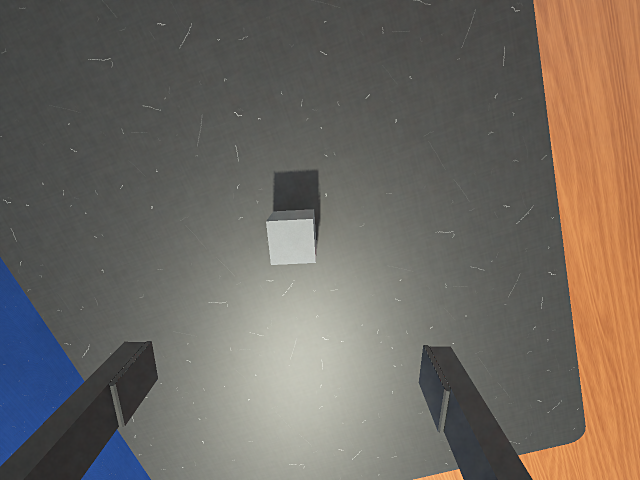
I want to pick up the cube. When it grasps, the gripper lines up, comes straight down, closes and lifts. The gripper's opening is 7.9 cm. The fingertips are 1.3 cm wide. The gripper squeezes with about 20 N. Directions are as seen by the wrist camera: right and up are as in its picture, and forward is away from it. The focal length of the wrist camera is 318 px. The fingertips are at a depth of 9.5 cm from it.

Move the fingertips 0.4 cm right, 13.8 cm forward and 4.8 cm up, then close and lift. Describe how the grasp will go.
It's held firmly, and lifts cleanly.

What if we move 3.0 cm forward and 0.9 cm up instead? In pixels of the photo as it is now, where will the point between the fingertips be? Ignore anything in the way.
(295, 310)
